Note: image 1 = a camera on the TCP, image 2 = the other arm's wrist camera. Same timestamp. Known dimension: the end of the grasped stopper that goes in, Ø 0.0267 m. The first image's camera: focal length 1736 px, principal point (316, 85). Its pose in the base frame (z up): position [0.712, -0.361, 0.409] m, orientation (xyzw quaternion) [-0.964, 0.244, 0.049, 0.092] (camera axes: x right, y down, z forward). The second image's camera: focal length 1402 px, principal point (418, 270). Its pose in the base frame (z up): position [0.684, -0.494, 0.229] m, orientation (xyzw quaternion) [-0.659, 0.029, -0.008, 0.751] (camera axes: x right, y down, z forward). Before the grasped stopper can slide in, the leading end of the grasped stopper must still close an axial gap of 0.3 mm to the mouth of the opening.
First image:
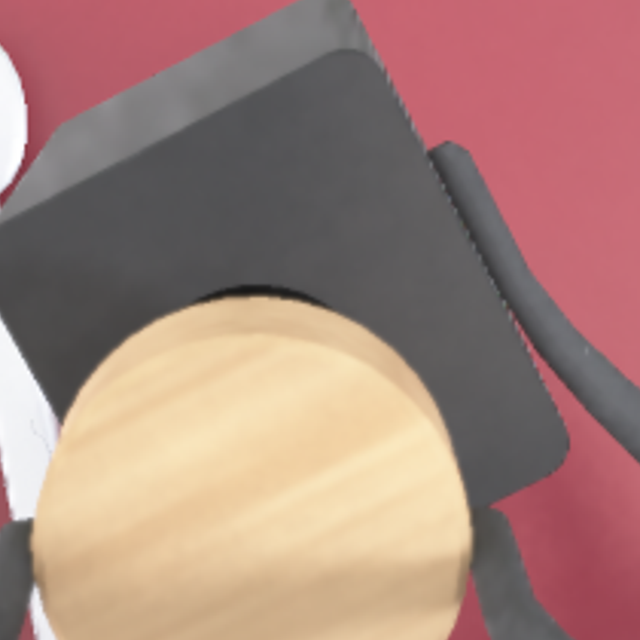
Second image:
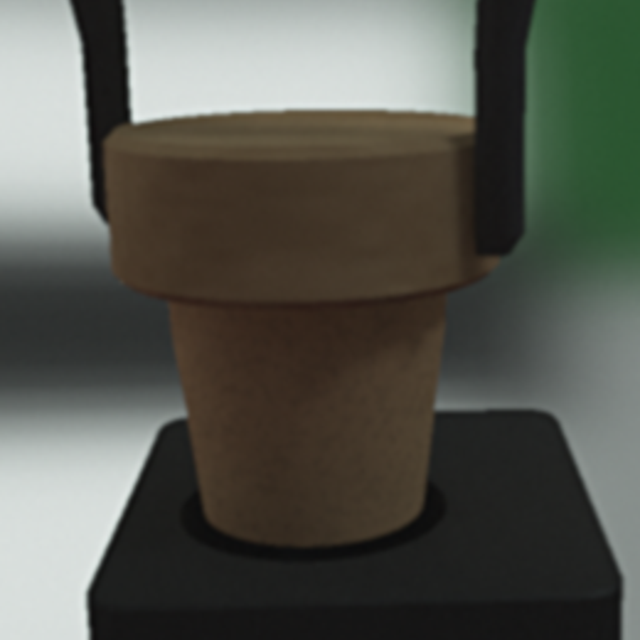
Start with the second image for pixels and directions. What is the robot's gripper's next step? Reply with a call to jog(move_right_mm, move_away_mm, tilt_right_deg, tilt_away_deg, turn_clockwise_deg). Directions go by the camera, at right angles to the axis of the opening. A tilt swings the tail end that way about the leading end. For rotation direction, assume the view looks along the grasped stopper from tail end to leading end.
jog(-0.1, 0.0, 0, -1, 0)
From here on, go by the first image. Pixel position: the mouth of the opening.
(257, 407)
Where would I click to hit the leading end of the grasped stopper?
(257, 408)
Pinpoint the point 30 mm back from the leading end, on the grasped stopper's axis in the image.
(253, 516)
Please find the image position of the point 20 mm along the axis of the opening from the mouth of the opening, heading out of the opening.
(255, 478)
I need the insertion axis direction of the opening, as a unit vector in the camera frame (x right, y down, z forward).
[-0.03, -0.15, 0.99]
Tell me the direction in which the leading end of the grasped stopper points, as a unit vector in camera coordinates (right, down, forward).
[-0.02, -0.14, 0.99]
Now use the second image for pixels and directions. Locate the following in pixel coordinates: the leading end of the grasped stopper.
(314, 503)
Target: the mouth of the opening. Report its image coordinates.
(314, 506)
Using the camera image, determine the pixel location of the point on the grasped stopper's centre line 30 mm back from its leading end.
(306, 208)
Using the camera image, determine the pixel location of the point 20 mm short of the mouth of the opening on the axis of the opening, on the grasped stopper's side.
(307, 313)
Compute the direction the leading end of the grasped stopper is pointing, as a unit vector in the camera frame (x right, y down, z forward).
[0.01, 0.98, 0.20]
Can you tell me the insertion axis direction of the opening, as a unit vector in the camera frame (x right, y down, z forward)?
[0.01, 0.98, 0.22]
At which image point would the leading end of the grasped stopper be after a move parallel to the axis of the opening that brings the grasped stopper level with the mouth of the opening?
(314, 506)
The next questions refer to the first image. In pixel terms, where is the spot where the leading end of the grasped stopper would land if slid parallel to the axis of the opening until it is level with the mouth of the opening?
(257, 407)
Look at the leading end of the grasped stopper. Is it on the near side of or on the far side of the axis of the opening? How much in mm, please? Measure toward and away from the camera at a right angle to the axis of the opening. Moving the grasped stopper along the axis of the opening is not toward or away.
near side, 0.1 mm
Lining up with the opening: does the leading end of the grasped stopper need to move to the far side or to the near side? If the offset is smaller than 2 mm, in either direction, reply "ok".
ok
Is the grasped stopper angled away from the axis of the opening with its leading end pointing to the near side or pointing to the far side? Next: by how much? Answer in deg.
far side, 1 degree
